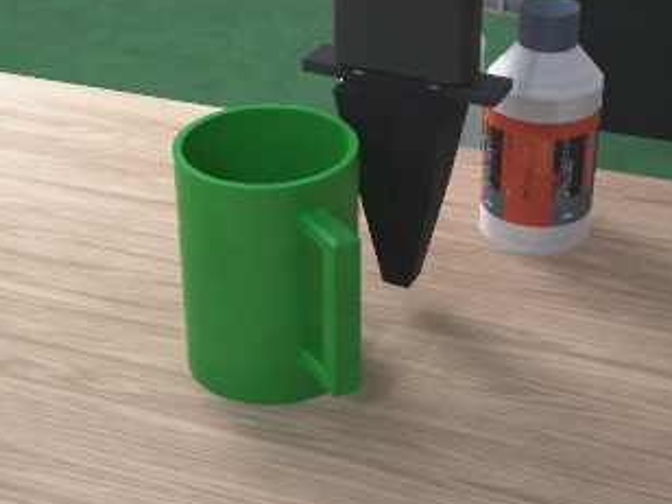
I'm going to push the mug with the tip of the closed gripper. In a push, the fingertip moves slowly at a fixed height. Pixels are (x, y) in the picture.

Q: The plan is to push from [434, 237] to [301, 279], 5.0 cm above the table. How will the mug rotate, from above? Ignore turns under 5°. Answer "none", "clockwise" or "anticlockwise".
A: clockwise
